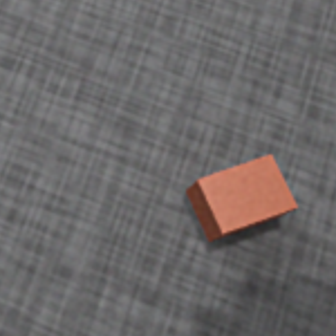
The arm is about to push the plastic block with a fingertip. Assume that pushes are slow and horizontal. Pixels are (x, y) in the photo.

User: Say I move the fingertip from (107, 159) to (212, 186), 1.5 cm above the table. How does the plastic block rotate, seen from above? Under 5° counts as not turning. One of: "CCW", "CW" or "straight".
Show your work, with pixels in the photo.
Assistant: In the photo, it goes mostly right.
The center of mass is at (239, 198). Projected to the push's height, it's at (243, 195).
The push's line passes through the center of mass.
Pushing right, through the center of mass, slides it with almost no turn.
Answer: straight
